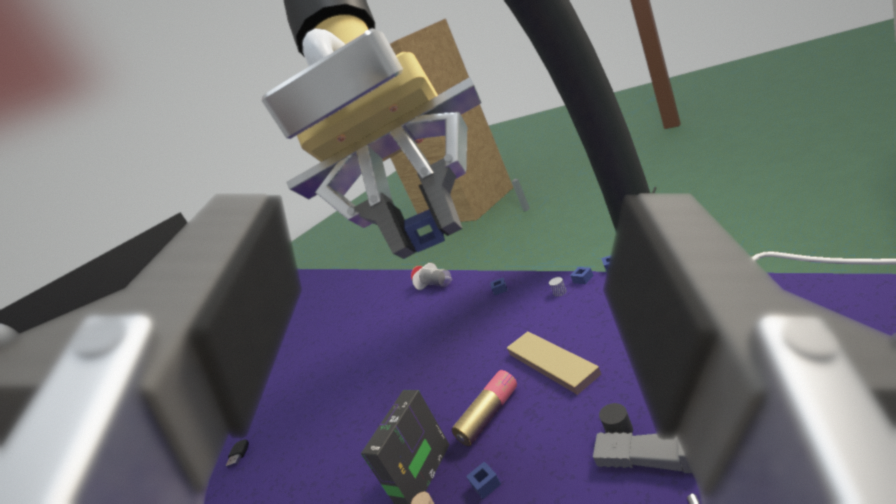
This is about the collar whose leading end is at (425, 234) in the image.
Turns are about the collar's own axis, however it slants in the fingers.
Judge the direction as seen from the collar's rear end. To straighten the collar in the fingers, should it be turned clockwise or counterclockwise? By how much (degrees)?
Clockwise, 5°
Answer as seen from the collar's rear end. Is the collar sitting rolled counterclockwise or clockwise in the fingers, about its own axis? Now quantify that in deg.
Counterclockwise, 5°
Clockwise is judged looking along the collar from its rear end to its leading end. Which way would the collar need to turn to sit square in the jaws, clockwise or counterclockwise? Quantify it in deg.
Clockwise, 5°
